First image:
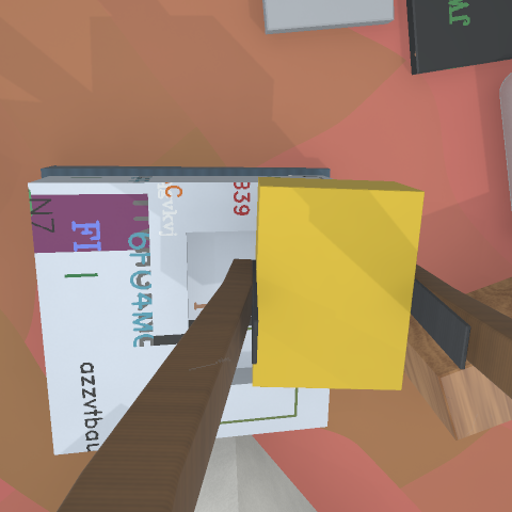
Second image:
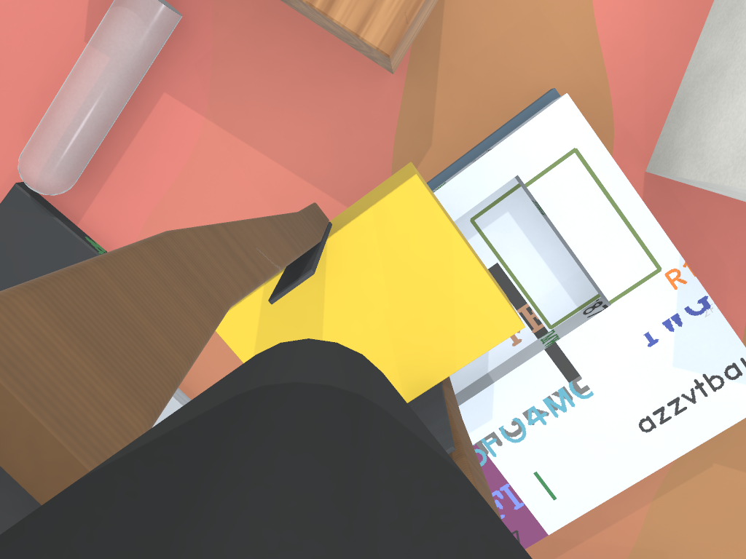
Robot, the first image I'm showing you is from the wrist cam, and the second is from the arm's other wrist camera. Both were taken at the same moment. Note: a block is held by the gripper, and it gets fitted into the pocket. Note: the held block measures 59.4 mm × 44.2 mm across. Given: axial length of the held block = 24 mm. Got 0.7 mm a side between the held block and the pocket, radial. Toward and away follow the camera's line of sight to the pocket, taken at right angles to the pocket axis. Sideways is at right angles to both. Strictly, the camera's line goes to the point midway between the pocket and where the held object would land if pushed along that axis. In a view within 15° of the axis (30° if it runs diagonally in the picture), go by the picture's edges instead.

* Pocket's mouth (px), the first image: (250, 310)
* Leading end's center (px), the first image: (320, 266)
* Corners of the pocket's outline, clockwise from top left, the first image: (186, 232), (313, 229), (306, 378), (189, 388)
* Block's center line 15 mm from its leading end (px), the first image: (328, 282)
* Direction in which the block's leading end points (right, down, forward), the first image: [-0.01, -0.19, 0.98]
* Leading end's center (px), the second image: (369, 293)
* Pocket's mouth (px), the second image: (475, 302)
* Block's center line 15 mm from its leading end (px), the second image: (367, 312)
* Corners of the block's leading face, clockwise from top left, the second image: (233, 292), (411, 161), (505, 294), (332, 409)
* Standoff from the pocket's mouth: 12.8 mm
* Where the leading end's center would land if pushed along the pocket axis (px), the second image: (373, 284)
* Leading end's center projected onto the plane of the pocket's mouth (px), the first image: (309, 255)
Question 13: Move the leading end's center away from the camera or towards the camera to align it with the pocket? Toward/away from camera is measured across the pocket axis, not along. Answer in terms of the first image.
Away
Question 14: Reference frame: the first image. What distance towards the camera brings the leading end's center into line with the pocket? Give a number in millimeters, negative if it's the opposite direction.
-6.9
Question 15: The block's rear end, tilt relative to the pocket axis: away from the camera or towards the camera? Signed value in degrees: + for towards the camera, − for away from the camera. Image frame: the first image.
5
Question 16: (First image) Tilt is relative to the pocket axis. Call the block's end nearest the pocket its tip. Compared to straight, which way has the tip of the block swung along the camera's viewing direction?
Away from the camera
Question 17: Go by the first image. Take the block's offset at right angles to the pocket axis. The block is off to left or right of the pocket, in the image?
Right
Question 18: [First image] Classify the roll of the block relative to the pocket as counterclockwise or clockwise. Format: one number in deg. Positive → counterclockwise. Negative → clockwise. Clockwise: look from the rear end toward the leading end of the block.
-1
